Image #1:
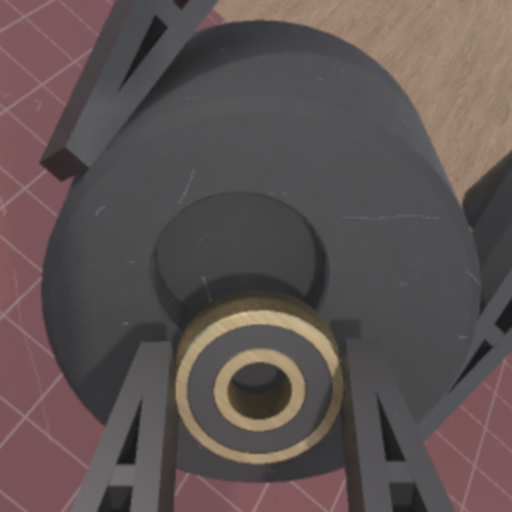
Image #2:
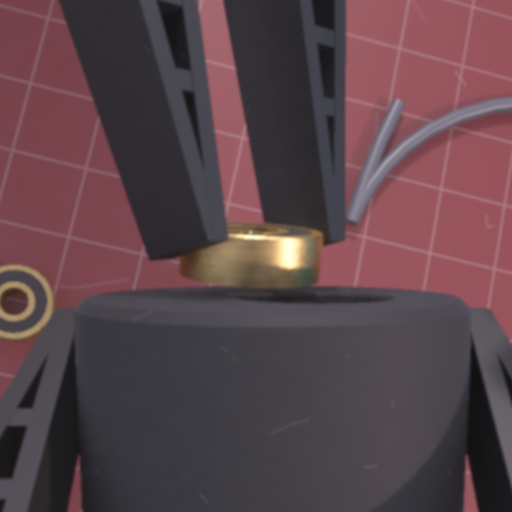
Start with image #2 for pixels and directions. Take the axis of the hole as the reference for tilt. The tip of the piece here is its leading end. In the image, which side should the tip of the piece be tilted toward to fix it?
Right

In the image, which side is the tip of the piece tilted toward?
Left

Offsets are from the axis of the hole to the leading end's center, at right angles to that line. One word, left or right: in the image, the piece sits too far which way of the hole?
left

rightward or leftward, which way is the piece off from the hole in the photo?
leftward

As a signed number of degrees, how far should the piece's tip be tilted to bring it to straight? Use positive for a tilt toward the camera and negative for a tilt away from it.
+6°

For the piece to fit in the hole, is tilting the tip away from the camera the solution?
No

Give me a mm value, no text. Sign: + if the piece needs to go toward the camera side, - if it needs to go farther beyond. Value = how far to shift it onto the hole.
8.1

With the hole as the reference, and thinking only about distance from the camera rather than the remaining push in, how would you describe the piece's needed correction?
Closer to the camera

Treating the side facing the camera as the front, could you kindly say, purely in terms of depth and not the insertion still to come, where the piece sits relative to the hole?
Behind it
